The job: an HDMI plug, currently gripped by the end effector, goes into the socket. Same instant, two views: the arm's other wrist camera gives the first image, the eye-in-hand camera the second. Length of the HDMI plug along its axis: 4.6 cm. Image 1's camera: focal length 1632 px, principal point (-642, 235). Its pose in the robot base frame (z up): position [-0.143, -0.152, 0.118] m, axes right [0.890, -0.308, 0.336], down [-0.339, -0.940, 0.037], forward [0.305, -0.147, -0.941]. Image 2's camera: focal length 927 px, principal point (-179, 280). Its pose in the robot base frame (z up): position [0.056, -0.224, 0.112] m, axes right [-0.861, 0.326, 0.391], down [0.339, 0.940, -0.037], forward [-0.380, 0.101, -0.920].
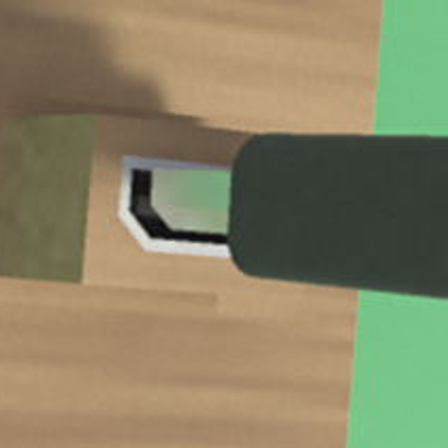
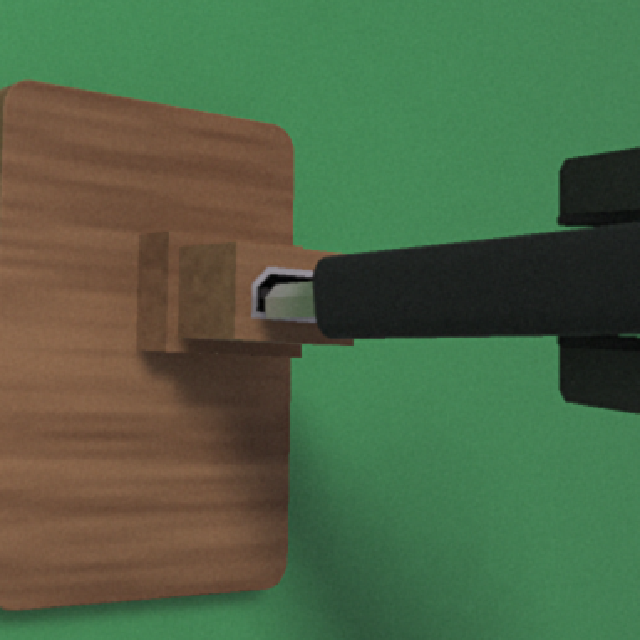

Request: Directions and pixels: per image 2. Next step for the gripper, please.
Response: Tilt the HDMI plug's back end 2° down in the image, pivoting on its tip. Roll it 4° clockwise, as seen from its back end. Move the HDMI plug 0.8 mm up in the image. Then slide it straight in.
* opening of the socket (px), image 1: (202, 209)
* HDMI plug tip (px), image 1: (220, 199)
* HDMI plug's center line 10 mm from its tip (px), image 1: (337, 206)
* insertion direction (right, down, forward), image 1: [-0.34, -0.04, 0.94]
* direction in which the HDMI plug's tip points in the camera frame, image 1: [-0.33, -0.07, 0.94]
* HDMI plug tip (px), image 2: (301, 301)
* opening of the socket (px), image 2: (296, 295)
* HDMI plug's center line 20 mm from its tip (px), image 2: (453, 292)
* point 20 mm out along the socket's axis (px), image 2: (445, 291)
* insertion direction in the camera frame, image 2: [-0.39, 0.04, 0.92]
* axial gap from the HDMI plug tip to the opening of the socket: 1.1 mm
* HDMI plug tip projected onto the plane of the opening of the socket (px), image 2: (294, 301)
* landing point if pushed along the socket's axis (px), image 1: (207, 199)
